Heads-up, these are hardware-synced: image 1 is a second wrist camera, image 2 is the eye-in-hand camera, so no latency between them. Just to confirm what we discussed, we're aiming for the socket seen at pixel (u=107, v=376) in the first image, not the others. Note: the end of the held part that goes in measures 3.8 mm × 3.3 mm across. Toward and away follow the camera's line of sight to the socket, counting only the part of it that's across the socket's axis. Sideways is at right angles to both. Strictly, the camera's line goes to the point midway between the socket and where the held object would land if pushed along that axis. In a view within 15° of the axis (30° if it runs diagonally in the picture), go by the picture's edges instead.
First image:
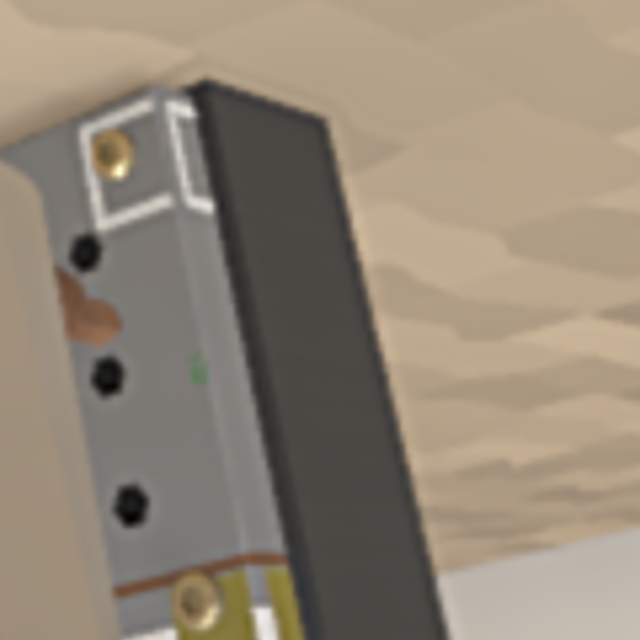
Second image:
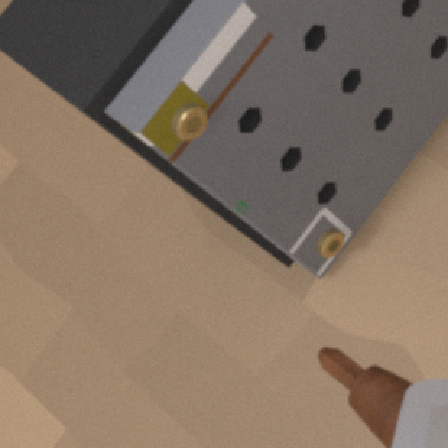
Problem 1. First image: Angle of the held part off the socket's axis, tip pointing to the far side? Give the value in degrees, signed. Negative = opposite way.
0

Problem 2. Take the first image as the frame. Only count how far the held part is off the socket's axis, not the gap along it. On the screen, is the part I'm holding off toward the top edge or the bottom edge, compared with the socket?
top

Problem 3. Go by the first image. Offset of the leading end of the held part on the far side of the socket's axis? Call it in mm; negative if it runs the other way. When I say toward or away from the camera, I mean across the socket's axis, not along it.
-19

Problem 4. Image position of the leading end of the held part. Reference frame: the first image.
x=114, y=326

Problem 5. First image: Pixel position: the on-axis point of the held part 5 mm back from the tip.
x=76, y=317

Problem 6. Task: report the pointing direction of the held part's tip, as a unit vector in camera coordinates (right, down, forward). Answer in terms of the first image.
[0.62, 0.27, 0.73]

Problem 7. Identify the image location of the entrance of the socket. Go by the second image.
x=291, y=159

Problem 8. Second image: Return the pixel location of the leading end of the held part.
x=322, y=352

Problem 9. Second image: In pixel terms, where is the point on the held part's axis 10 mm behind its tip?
x=375, y=395

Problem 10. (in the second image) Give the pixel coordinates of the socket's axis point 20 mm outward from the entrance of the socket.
x=387, y=224

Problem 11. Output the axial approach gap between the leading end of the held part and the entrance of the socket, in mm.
26

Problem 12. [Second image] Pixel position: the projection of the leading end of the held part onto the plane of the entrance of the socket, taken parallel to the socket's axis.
x=198, y=256

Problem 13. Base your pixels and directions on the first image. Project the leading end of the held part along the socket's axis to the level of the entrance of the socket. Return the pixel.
x=286, y=353
